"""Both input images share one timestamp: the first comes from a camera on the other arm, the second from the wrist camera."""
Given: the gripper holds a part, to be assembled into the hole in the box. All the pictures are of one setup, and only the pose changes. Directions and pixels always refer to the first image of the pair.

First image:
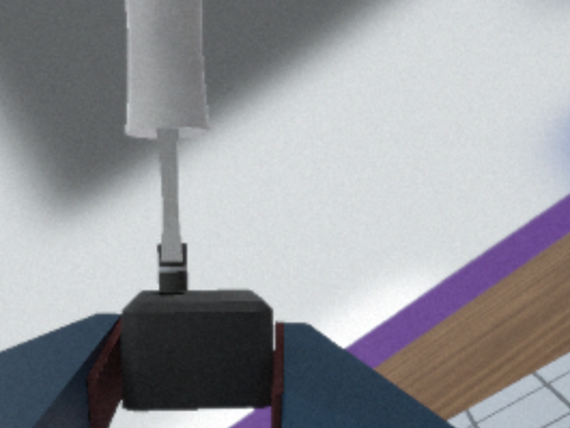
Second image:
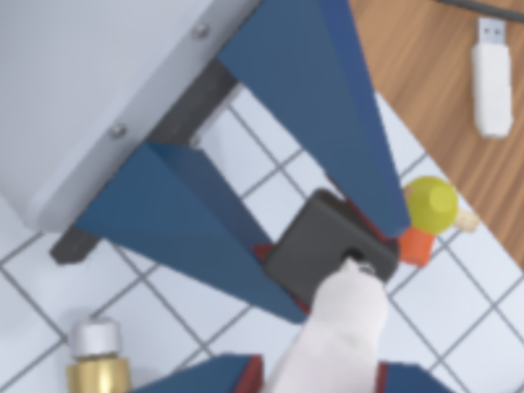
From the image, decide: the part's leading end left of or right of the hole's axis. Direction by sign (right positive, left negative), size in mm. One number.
0.8
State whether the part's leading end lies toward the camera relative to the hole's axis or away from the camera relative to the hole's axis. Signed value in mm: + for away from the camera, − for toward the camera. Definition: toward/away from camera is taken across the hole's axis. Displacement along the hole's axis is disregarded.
3.8
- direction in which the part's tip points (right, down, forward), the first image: [0.03, 1.00, 0.03]

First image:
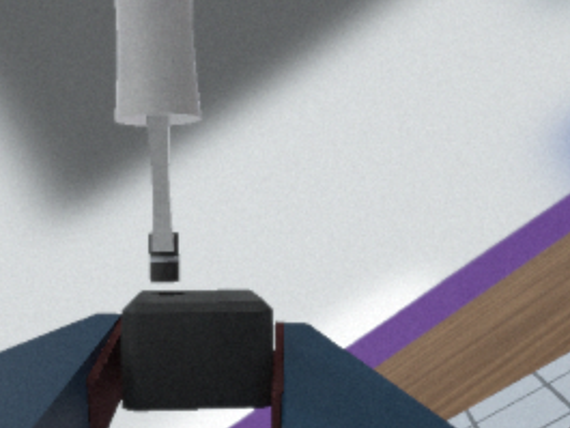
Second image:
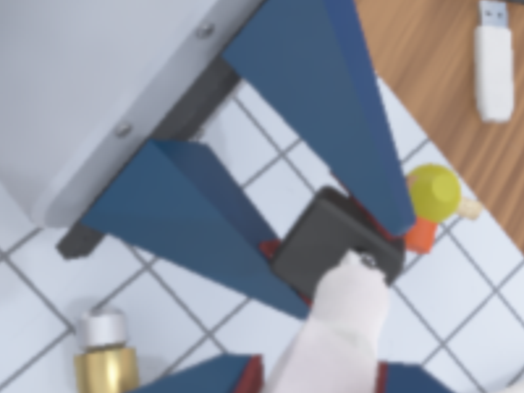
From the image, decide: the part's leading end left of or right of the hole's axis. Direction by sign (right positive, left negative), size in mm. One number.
-0.7
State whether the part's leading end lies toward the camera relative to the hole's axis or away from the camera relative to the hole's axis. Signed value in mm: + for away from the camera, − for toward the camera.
1.5
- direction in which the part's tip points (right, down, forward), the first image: [0.04, 1.00, 0.04]

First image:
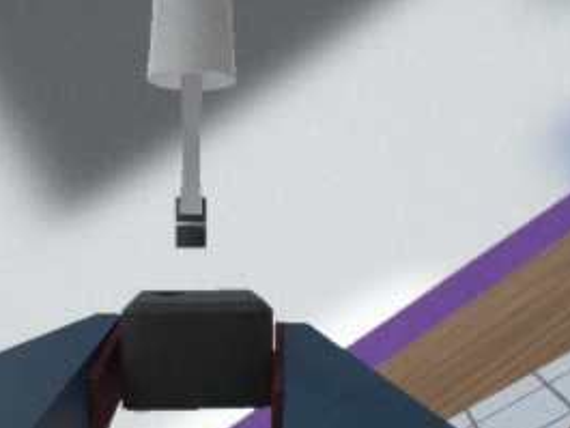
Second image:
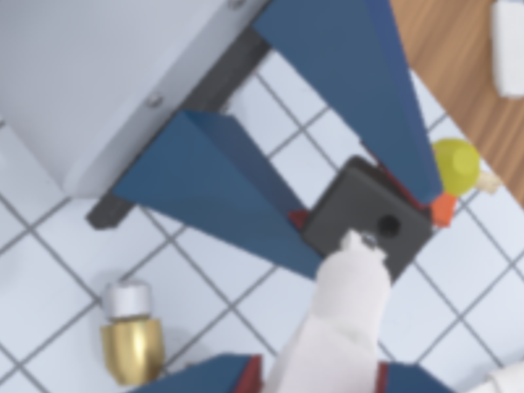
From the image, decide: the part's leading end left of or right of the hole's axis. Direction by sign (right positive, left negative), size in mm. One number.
3.7
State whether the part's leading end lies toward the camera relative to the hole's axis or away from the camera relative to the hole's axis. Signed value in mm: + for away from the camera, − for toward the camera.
-3.6
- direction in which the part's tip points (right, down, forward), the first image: [-0.01, 1.00, 0.01]
